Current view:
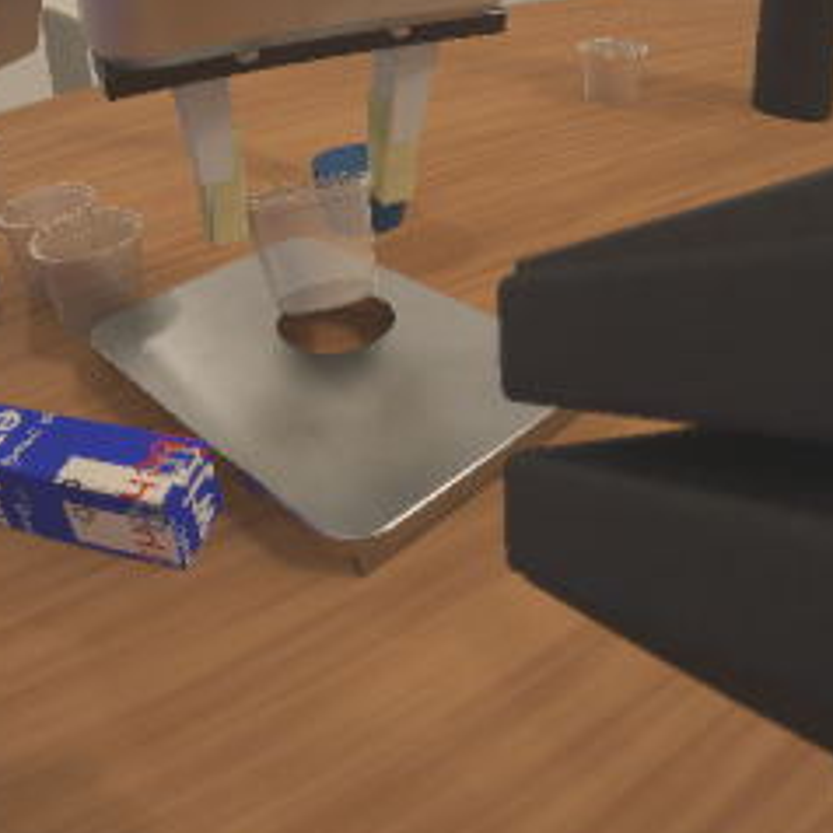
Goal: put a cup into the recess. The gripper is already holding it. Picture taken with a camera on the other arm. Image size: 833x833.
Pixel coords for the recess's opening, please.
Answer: (335, 320)
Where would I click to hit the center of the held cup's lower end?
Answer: (325, 296)
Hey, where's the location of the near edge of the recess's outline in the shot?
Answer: (339, 352)
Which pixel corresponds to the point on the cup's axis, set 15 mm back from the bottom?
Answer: (313, 239)
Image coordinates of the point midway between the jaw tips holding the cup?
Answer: (310, 212)
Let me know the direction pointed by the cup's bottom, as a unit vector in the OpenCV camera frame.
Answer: [0.16, 0.94, 0.30]
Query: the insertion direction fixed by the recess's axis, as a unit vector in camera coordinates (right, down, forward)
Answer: [0.02, 0.85, 0.53]
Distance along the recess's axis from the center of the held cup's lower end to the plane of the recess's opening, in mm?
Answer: 7.8 mm
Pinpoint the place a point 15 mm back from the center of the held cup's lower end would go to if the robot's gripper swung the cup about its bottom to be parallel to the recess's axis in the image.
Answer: (319, 243)
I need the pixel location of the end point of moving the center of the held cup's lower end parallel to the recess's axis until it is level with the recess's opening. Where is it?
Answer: (328, 322)
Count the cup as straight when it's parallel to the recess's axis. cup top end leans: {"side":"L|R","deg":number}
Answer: {"side":"L","deg":6}
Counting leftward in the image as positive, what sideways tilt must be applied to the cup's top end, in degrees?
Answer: -6°
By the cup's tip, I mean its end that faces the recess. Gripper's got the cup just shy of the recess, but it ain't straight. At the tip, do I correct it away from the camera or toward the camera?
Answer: Away
